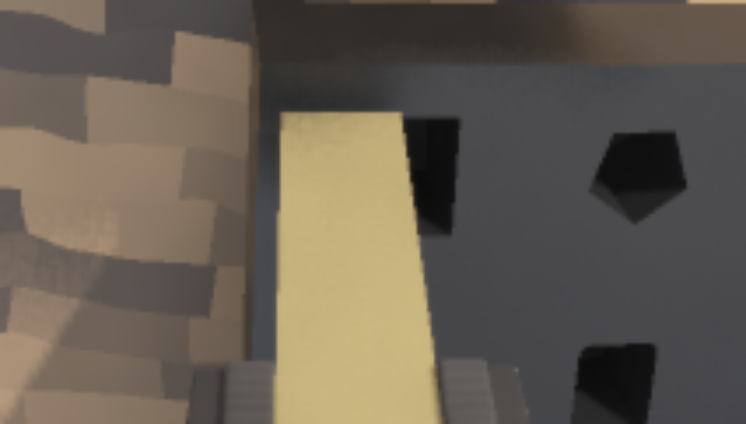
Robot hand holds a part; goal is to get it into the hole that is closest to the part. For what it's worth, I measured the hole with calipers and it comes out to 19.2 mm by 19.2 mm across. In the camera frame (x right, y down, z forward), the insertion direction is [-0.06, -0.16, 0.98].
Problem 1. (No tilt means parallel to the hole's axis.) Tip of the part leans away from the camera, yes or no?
No
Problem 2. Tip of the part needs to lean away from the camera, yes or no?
Yes
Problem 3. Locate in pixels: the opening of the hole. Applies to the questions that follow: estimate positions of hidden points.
(392, 177)
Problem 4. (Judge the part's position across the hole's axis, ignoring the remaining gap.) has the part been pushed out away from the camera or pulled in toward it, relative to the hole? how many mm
pulled in toward the camera, 6 mm
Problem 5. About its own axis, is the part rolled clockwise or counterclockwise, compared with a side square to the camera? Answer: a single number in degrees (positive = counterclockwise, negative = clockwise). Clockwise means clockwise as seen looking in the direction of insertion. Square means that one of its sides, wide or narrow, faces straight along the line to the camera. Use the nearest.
-3
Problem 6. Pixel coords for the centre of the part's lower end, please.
(340, 163)
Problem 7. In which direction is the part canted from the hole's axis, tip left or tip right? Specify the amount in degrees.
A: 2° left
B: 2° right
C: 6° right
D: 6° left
C
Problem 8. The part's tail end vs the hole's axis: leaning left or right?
left
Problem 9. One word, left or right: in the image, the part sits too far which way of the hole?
left
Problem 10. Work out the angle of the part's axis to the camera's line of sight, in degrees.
30
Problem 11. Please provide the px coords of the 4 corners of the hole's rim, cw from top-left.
(330, 116), (460, 116), (452, 236), (325, 236)
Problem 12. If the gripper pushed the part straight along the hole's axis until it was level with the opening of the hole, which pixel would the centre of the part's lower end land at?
(337, 152)
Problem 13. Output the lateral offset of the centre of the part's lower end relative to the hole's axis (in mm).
9
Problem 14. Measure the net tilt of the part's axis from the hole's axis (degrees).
10
